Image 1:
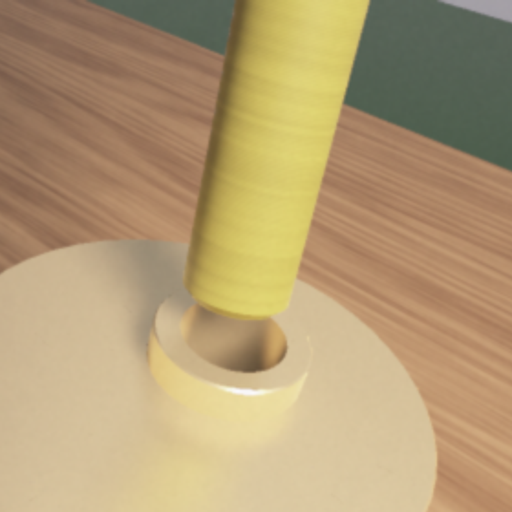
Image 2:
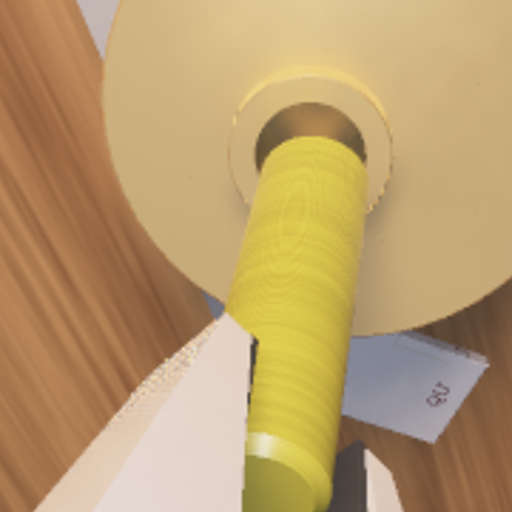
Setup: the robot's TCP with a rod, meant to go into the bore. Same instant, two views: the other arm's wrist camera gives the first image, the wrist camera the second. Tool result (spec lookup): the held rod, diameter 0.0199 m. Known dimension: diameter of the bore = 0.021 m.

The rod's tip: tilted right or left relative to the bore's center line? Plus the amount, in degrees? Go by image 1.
4° right
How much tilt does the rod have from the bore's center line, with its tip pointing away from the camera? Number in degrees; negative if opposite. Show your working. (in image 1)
If it were straight, the rod would be seen about 54° from end-on
It's seen about 68° from end-on
Its back end leans 68 - 54 = 14° farther from the camera, so its tip points closer to the camera
Answer: -14
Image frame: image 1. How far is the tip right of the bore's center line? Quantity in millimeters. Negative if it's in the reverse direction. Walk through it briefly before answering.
Tip at (234, 300), bore at (234, 334)
Gap along the axis ≈ 6.9 mm
Pushed straight in, it lands at (225, 329)
Its miss has a component of 10.4 px left
Scale that way ≈ 5.26 px/mm
Offset = 10.4 / 5.26 = 2.0 mm
Answer: -2.0
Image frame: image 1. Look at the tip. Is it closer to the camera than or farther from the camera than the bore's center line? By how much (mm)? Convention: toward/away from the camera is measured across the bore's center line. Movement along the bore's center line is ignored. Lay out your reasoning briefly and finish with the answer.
Image 1: tip at (234, 300), bore at (234, 334)
Image 2: tip at (315, 178), bore at (310, 157)
Let g be the gap along the axis, d the offset away from image 1's camera, and s the offset to the right in image 1
s ≈ -2.0 mm
In image 1 it looks 5.9 mm out along the axis: 0.79 g + 0.62 d = 5.9
In image 2 it looks 3.8 mm out along the axis: 0.31 g + 0.81 d - 0.49 s = 3.8
Solving: g = 6.8 mm, d = 0.9 mm
Answer: 0.9 mm farther
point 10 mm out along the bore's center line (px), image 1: (247, 293)
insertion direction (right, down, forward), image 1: [-0.27, 0.67, 0.69]
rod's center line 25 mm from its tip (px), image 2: (300, 258)
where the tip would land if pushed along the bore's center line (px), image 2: (316, 166)
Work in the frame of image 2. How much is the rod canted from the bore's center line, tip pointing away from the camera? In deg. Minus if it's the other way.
-13
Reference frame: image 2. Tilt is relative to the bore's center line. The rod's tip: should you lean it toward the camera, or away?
away
